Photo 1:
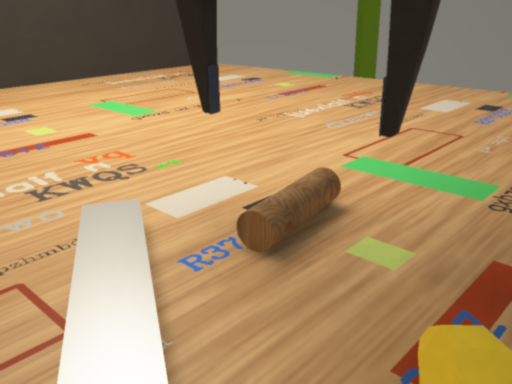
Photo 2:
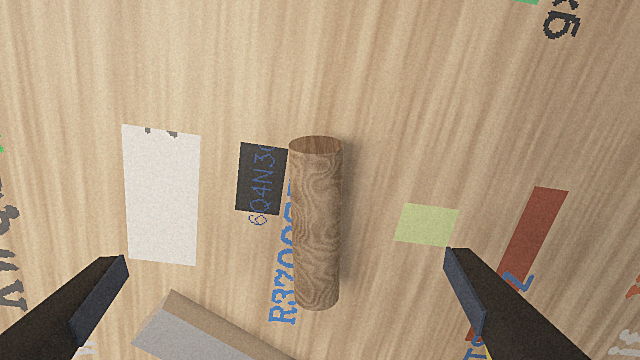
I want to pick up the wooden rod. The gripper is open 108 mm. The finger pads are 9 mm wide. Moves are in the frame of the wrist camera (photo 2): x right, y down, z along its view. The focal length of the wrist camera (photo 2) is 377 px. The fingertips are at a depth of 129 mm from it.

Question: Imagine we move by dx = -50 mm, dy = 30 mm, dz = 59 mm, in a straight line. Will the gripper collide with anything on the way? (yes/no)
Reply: yes
